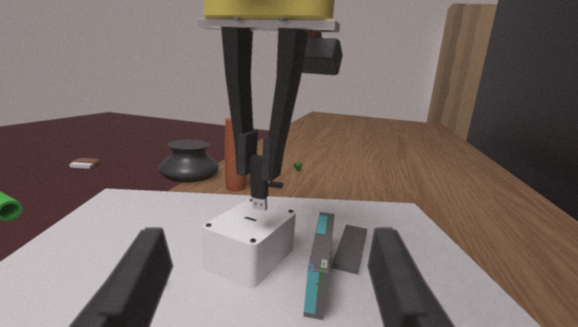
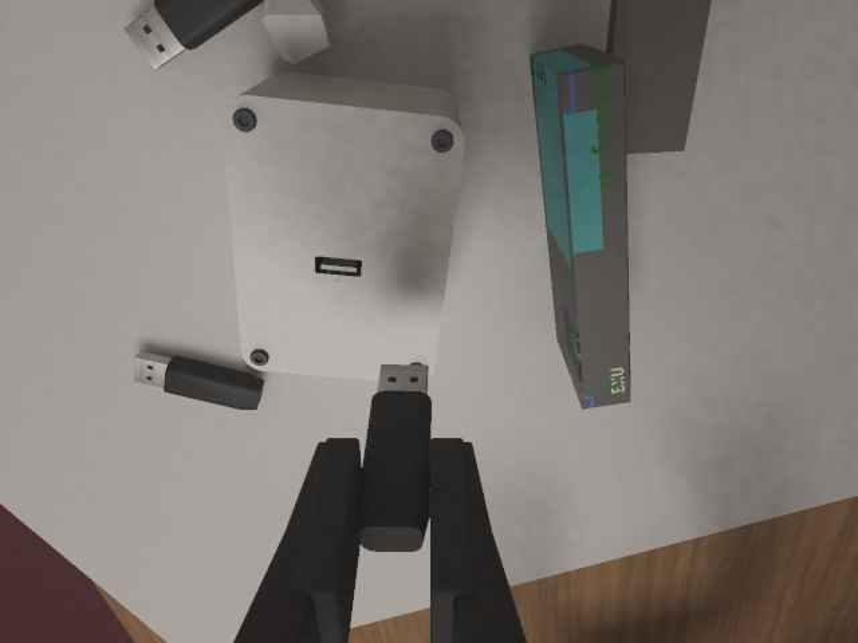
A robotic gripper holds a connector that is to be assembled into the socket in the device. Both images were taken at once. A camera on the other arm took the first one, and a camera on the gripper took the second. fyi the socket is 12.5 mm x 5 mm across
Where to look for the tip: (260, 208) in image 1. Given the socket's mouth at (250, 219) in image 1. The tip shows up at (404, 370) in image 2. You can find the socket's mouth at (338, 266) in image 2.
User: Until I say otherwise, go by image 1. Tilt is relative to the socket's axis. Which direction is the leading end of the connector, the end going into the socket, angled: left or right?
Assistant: right
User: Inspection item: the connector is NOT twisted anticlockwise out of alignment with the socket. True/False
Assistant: False
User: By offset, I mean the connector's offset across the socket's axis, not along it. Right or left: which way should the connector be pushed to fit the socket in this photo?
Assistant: It should be pushed to the left.
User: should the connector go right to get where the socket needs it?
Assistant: no
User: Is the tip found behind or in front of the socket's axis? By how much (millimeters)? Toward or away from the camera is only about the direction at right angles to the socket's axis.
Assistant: in front, 25 mm
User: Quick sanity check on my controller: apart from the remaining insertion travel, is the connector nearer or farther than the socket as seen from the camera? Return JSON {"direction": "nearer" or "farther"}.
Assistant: {"direction": "nearer"}
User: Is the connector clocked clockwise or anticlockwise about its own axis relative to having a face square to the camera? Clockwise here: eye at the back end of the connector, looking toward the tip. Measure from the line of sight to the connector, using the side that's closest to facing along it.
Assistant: clockwise
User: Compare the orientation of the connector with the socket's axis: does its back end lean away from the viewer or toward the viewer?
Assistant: toward
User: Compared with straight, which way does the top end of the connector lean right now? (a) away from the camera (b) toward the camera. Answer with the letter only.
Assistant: b
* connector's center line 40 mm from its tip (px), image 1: (258, 164)
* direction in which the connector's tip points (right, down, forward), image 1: [-0.01, 0.93, 0.37]
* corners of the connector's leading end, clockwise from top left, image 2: (380, 363), (428, 364), (428, 377), (381, 377)
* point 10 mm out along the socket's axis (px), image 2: (332, 283)
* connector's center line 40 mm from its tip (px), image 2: (393, 507)
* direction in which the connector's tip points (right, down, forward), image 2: [0.02, -0.60, 0.80]
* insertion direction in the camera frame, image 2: [0.00, -0.51, 0.86]
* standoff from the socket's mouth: 22 mm
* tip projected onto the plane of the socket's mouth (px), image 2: (407, 325)
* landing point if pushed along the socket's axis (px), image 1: (258, 232)
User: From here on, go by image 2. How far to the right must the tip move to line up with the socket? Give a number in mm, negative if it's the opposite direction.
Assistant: -22
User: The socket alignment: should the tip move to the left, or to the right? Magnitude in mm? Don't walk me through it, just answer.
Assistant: left, 22 mm
